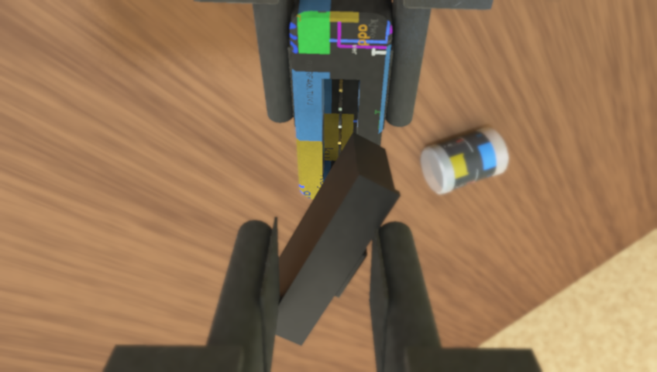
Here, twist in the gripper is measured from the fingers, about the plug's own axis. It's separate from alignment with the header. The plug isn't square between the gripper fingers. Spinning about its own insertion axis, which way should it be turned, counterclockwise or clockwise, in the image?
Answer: counterclockwise
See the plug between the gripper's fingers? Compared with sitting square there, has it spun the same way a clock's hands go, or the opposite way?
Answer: It has spun the same way as a clock's hands, by 27.8°.
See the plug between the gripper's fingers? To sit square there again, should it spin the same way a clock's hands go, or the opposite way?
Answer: It should spin the opposite way to a clock's hands, by 27.8°.
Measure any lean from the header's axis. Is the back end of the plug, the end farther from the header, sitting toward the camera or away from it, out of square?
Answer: Toward the camera
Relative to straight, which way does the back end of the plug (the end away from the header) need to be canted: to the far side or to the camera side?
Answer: Far side
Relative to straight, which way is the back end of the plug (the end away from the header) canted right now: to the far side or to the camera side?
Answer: Camera side
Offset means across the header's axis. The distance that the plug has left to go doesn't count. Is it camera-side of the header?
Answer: No.
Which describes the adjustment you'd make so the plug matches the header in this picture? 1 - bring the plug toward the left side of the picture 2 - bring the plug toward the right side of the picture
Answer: 2
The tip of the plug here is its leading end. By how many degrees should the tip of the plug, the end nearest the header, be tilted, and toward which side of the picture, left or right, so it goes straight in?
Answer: 1.8° to the right
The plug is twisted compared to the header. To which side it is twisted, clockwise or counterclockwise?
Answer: Clockwise
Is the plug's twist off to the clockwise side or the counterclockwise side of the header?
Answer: clockwise
